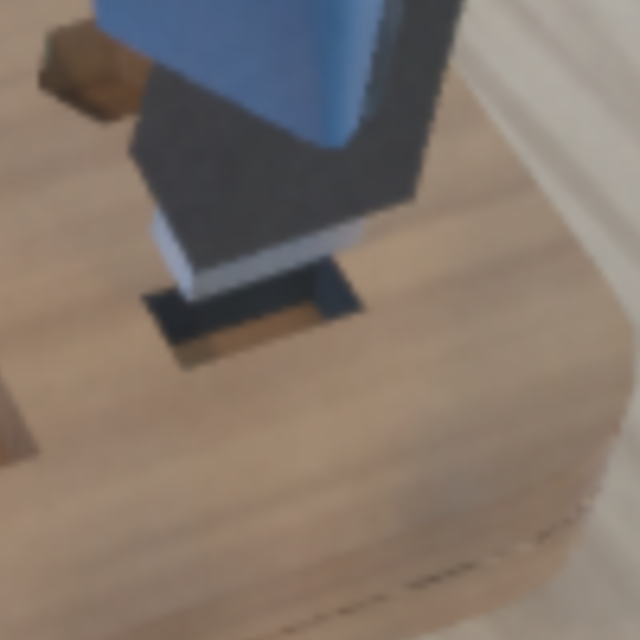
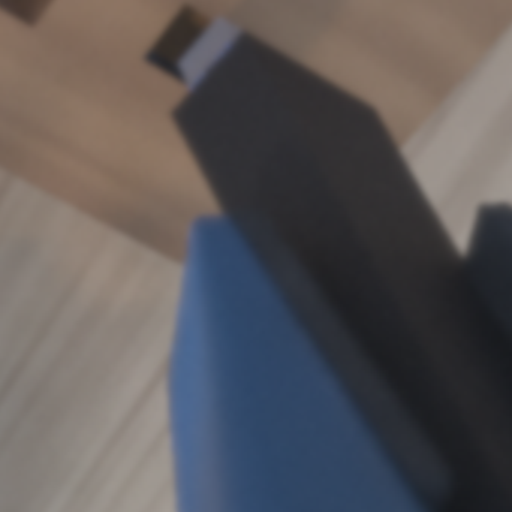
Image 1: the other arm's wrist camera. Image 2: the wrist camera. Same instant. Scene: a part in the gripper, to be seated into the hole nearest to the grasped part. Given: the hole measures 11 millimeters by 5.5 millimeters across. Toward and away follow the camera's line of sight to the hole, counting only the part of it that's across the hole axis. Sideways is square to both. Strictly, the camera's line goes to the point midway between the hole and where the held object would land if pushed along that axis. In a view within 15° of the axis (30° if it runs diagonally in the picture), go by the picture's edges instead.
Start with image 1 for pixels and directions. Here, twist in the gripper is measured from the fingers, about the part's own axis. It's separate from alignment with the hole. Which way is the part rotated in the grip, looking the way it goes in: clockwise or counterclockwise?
clockwise
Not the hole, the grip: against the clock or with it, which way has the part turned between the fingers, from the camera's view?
with
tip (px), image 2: [248, 67]
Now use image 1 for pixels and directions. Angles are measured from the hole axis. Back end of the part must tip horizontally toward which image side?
Left
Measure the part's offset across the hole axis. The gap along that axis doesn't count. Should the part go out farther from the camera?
No
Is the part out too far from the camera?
Yes
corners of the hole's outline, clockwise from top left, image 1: [139, 296], [321, 238], [367, 310], [182, 371]
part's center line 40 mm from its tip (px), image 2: [458, 447]
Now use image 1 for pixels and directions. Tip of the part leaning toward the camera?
No
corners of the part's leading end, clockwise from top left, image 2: [218, 16], [316, 74], [277, 116], [180, 60]
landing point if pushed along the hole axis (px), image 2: [233, 50]
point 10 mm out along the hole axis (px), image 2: [263, 117]
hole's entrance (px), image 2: [216, 63]
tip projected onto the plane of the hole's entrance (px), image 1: [248, 280]
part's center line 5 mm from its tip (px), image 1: [266, 190]
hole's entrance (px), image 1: [253, 303]
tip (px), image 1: [253, 241]
